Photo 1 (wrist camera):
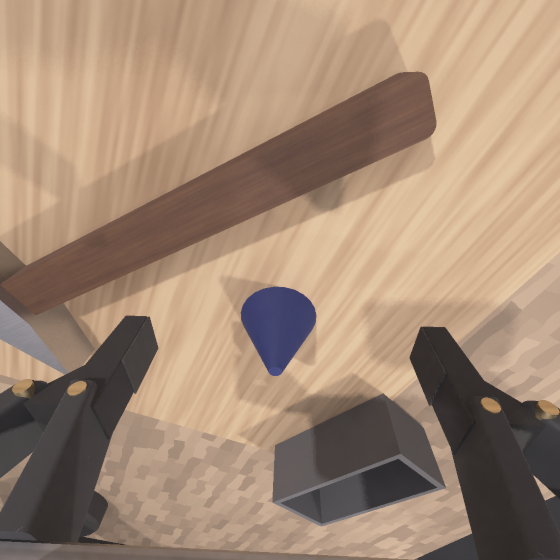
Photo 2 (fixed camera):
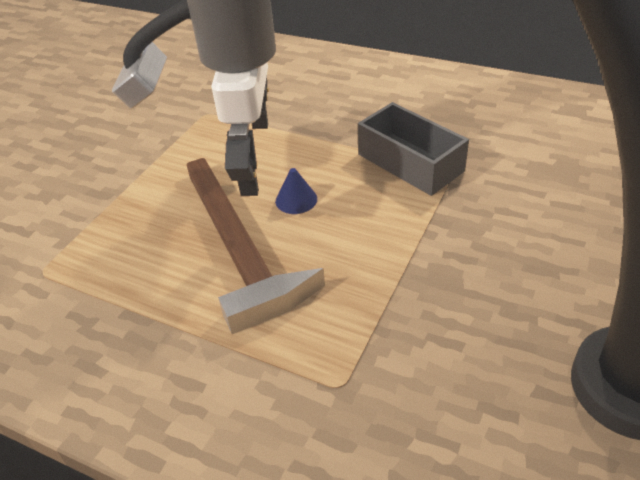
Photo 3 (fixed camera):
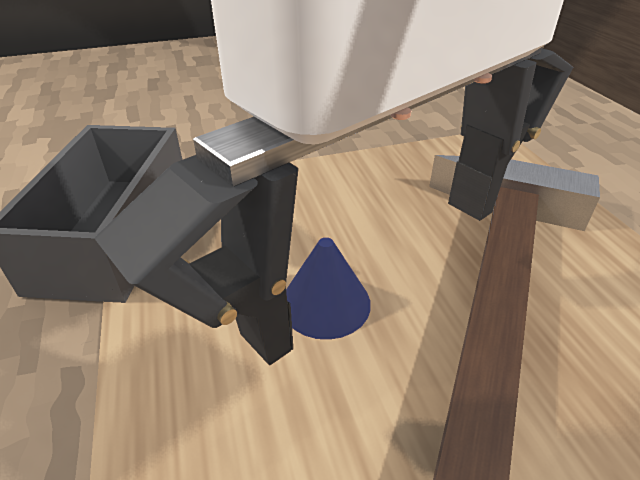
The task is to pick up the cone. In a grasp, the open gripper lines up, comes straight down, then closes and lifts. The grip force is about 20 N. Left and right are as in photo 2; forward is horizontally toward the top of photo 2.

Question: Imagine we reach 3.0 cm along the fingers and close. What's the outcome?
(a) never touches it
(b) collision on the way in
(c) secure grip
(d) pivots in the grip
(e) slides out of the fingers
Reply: a
